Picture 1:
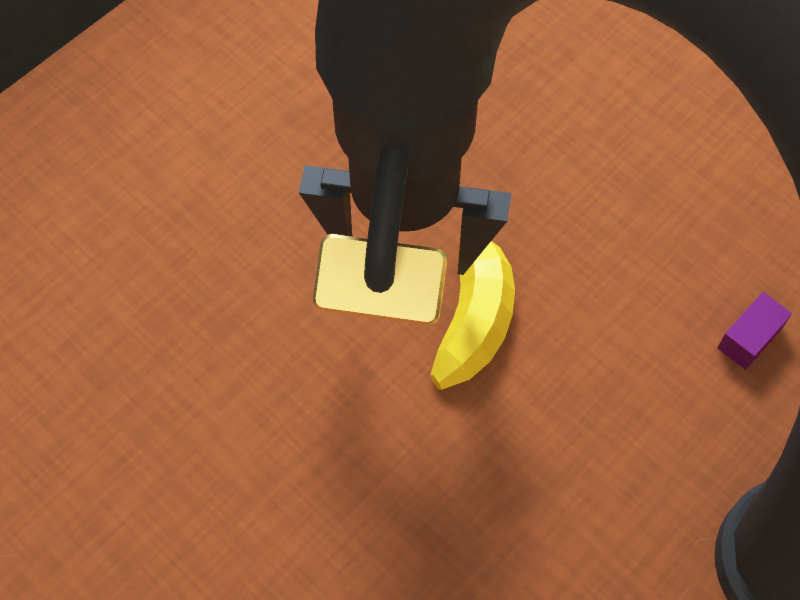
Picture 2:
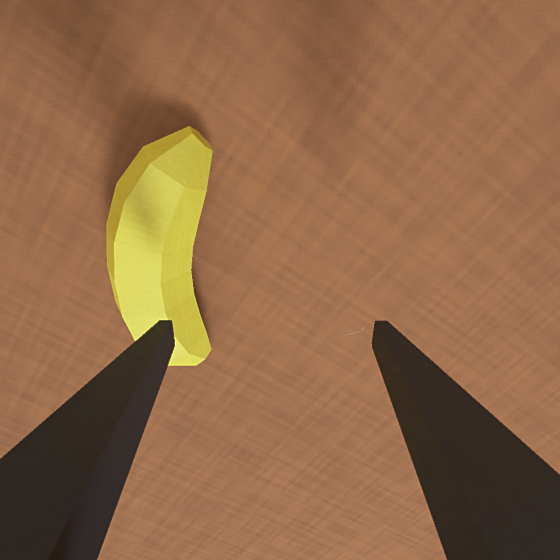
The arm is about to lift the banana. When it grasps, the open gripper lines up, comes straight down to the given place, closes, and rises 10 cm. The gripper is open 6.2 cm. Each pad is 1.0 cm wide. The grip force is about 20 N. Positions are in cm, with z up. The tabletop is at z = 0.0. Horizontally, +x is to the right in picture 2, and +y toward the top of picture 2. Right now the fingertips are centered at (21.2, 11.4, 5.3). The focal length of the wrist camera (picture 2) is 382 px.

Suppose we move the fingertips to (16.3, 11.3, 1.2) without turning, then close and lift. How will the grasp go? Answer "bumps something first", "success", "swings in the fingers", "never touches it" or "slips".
success
